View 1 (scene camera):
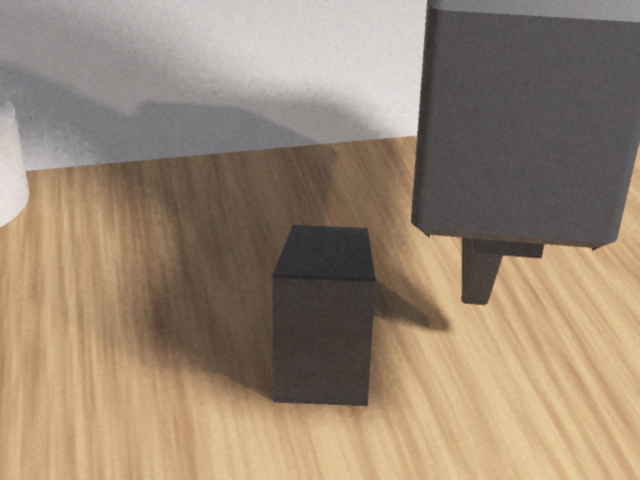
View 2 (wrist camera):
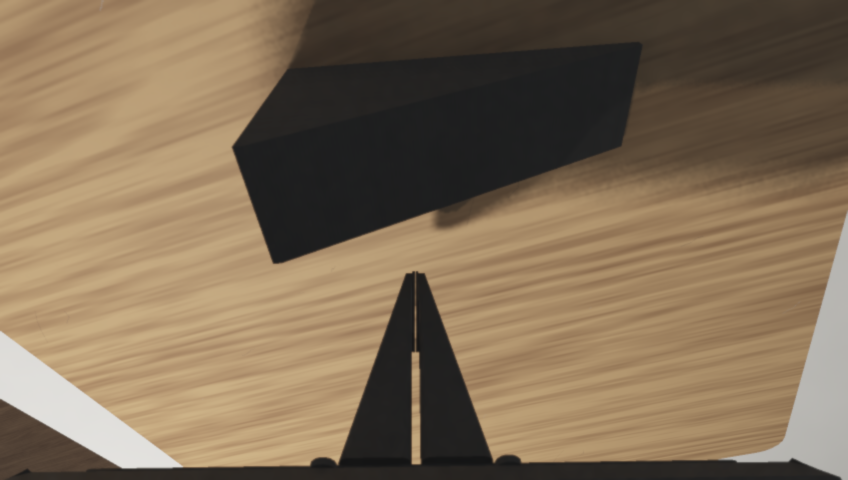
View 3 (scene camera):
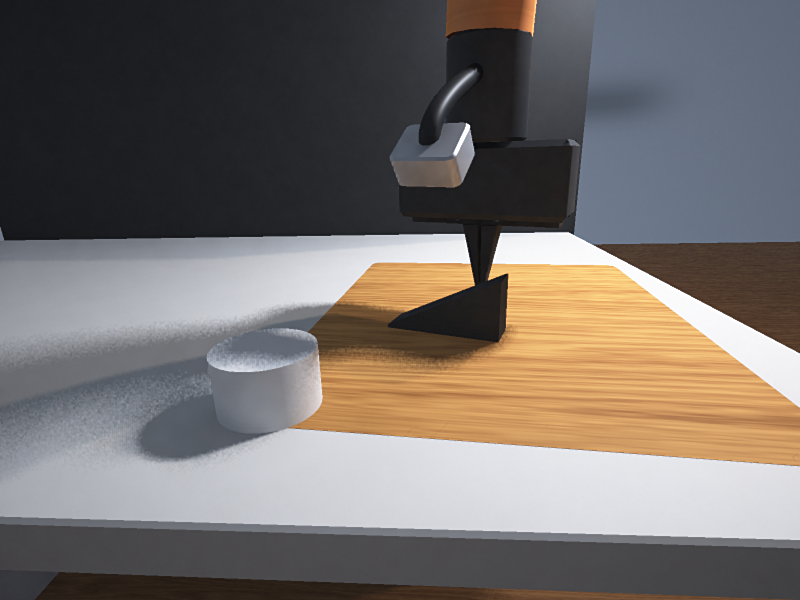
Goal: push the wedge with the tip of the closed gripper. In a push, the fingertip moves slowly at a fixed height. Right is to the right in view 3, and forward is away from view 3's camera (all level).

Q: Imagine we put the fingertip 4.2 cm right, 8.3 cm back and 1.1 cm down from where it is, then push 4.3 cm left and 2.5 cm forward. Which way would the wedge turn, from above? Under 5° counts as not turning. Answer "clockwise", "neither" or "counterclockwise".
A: neither
